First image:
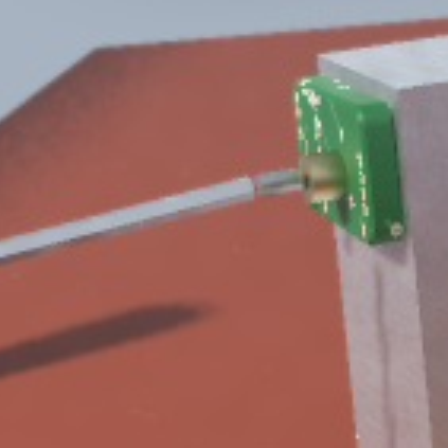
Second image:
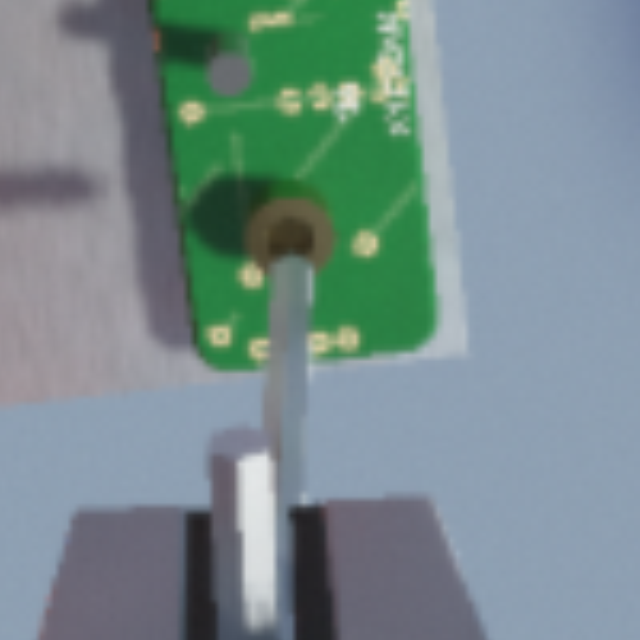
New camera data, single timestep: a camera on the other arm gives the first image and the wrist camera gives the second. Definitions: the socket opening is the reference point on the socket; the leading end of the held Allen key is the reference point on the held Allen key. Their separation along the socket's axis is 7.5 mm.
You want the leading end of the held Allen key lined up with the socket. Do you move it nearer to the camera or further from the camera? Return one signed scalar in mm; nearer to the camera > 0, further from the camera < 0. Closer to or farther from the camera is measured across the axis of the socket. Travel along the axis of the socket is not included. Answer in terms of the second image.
0.1
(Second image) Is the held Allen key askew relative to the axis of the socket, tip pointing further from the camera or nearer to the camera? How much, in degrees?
8° nearer
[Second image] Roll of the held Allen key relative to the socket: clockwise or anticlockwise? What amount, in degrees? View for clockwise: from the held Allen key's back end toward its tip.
Can't tell exactly from this view: probably between 18° clockwise and 19° anticlockwise. A closer look or another angle would help.
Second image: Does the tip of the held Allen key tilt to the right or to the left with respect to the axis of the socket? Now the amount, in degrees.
3° right
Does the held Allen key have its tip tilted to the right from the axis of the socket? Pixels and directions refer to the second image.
yes
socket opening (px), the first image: [306, 178]
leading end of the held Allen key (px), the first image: [251, 187]
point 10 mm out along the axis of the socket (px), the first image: [233, 190]
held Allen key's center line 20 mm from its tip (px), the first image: [109, 224]
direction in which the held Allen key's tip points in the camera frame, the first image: [0.91, -0.25, 0.34]
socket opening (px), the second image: [290, 239]
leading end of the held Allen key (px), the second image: [293, 272]
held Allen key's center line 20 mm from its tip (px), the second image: [285, 410]
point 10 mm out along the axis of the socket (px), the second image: [293, 282]
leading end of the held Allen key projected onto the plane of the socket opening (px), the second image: [290, 241]
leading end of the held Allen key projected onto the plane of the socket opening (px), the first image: [306, 178]
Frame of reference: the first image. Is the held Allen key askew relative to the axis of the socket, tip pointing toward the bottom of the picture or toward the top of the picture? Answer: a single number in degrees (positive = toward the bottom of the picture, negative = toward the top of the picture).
-5
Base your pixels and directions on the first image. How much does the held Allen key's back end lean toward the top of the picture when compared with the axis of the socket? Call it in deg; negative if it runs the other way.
-5
